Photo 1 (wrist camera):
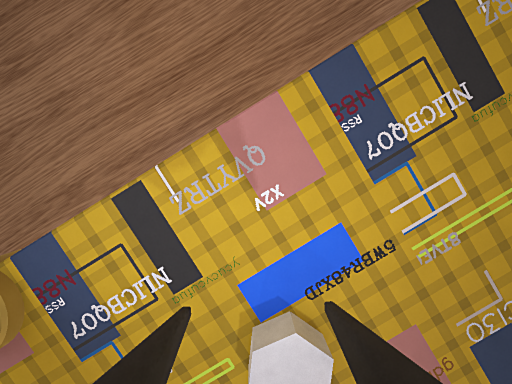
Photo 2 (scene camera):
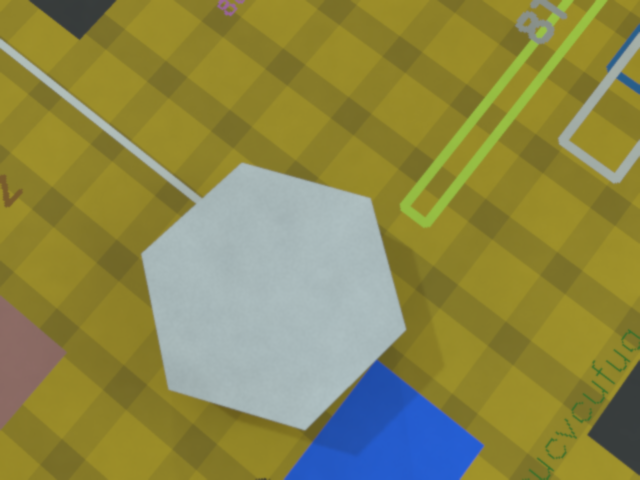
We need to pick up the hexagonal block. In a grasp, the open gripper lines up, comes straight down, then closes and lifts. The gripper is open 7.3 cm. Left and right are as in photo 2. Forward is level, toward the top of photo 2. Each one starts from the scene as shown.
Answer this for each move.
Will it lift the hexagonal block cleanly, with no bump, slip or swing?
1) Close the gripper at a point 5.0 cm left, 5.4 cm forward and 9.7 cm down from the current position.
No
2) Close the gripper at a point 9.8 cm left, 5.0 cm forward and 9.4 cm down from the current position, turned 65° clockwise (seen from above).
No
